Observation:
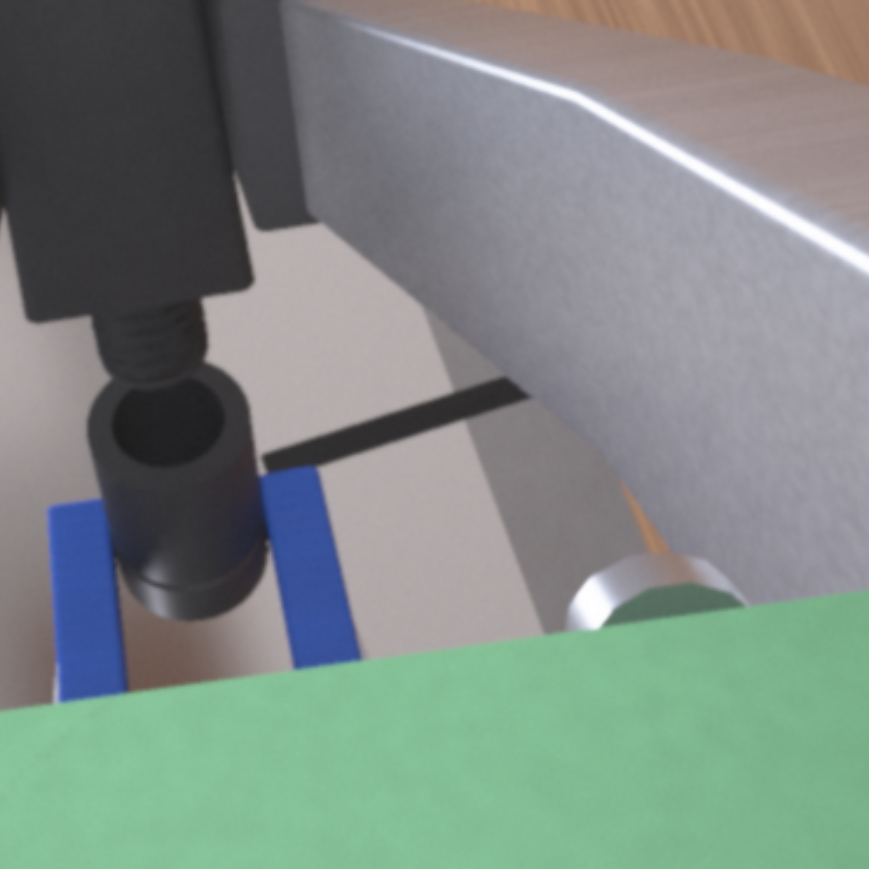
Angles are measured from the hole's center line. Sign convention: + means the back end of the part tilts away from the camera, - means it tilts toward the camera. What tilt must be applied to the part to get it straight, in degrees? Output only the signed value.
-3
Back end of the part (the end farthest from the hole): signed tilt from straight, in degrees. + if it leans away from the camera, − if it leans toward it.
3°
